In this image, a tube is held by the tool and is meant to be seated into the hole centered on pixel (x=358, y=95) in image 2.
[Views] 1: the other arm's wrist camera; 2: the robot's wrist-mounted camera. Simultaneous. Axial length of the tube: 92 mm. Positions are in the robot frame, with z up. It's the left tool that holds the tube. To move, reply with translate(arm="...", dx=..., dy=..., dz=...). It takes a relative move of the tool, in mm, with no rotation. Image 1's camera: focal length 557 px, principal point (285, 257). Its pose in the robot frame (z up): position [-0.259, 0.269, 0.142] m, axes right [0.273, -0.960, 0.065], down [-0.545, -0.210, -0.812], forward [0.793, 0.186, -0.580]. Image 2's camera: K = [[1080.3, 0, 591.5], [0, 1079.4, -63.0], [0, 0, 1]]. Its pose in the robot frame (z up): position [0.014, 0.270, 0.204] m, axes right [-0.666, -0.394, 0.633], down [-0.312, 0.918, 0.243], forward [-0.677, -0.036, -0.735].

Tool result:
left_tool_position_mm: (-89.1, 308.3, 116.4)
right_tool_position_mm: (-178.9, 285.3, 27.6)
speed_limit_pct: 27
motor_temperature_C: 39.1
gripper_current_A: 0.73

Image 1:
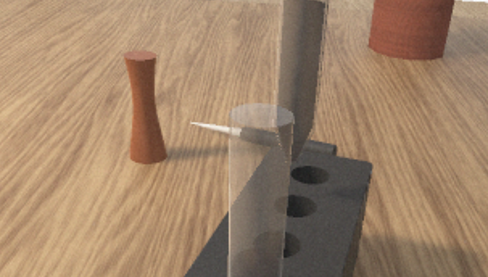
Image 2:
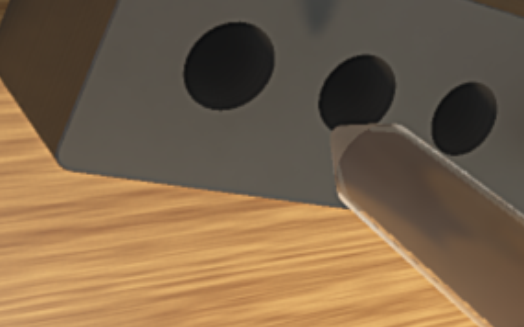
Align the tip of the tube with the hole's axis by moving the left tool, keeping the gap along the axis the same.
translate(arm="left", dx=-8.3, dy=-4.6, dz=0.0)
